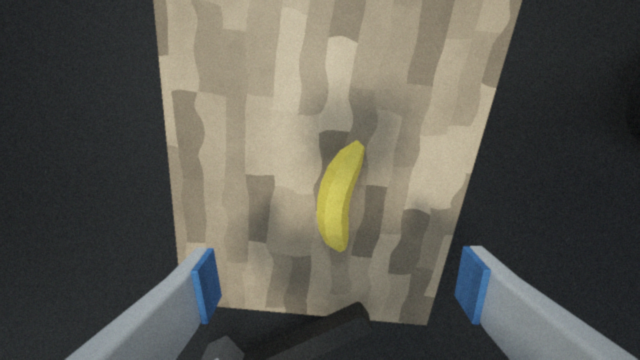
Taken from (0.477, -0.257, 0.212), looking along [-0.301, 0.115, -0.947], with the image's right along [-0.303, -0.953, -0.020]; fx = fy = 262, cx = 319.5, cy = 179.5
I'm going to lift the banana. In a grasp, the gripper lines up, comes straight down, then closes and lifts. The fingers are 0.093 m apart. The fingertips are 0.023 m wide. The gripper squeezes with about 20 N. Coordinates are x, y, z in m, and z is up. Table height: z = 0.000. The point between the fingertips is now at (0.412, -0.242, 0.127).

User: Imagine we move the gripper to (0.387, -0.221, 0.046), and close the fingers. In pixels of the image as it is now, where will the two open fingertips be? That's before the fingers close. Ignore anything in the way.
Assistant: (249, 233) and (379, 232)

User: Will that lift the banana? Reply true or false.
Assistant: false

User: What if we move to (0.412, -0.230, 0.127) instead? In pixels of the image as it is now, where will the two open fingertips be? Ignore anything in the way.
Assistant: (192, 279) and (428, 278)

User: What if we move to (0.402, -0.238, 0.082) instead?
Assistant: (251, 235) and (415, 234)

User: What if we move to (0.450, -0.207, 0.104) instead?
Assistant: (132, 189) and (340, 187)

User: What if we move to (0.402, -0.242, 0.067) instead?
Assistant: (262, 222) and (413, 221)

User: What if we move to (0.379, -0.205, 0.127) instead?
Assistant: (175, 351) and (384, 351)

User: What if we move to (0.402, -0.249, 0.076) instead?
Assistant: (270, 227) and (430, 226)

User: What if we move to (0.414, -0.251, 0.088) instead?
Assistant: (260, 216) and (438, 214)
